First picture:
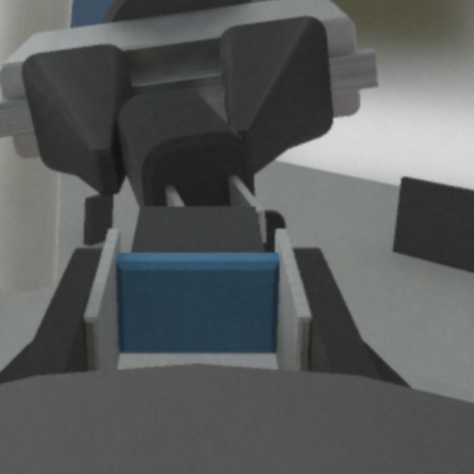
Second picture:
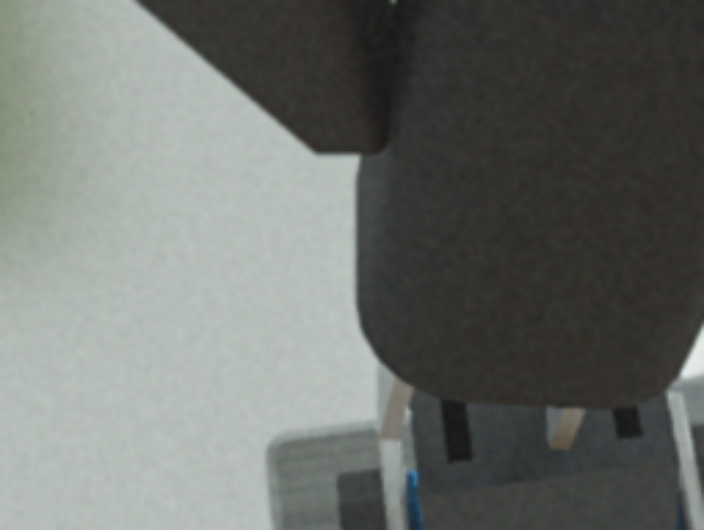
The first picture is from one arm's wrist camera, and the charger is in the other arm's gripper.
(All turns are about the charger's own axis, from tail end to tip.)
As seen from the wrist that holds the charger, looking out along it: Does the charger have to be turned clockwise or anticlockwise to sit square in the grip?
clockwise
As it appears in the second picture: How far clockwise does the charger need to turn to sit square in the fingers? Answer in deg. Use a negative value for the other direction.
3
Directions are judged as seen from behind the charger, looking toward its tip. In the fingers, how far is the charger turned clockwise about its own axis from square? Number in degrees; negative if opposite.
-3
